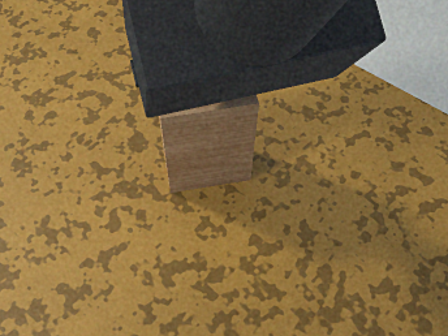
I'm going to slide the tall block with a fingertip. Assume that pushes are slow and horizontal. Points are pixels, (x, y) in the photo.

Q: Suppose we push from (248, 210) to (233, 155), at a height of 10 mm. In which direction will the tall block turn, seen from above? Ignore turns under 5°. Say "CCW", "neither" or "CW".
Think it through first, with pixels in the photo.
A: In the photo, it goes mostly up.
The center of mass is at (206, 134). Projected to the push's height, it's at (206, 161).
The push's line passes right of the center of mass.
Pushing up, right of the center of mass, turns it counterclockwise.
Answer: CCW
